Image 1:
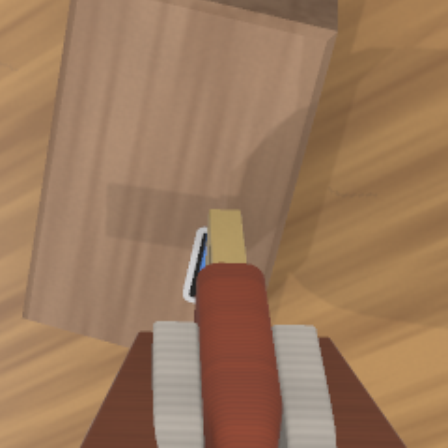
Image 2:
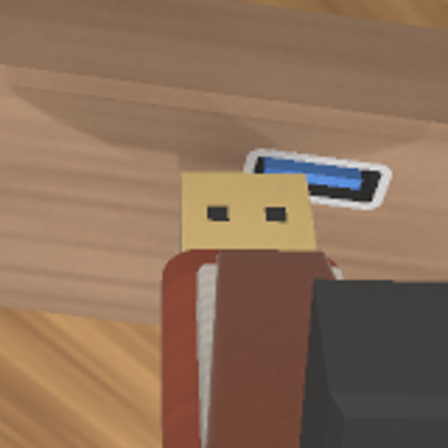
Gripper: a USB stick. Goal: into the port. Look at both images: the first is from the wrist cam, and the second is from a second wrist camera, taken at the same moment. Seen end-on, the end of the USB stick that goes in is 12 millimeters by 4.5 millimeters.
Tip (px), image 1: (222, 242)
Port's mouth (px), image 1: (211, 268)
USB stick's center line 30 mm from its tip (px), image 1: (238, 427)
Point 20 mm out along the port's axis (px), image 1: (192, 375)
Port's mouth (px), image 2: (315, 179)
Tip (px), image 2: (242, 189)
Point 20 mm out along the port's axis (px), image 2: (331, 372)
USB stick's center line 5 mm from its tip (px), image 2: (245, 227)
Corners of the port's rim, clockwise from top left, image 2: (257, 155), (382, 171), (371, 203), (248, 187)
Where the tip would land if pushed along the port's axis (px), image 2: (241, 166)
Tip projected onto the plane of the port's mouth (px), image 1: (224, 230)
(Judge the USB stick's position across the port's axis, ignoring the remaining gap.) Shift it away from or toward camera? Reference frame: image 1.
Away
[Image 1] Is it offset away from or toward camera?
Toward
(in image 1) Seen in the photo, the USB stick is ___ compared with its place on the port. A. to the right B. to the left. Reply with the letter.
A
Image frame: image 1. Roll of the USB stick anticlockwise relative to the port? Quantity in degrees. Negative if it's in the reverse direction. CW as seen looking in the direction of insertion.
7.7
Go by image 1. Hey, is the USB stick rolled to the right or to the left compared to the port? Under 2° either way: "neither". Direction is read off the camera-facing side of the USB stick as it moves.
Left
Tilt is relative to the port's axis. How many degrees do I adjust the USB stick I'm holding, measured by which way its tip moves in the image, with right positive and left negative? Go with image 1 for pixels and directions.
10.2°
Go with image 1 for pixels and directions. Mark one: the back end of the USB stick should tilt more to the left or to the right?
left
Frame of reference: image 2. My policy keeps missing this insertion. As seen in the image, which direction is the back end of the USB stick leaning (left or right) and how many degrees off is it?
Right, 2.4 degrees
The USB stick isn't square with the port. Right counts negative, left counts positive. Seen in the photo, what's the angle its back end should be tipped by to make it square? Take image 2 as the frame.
2.4°
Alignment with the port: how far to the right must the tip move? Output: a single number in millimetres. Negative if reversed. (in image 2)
7.1
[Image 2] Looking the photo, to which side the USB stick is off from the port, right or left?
Left
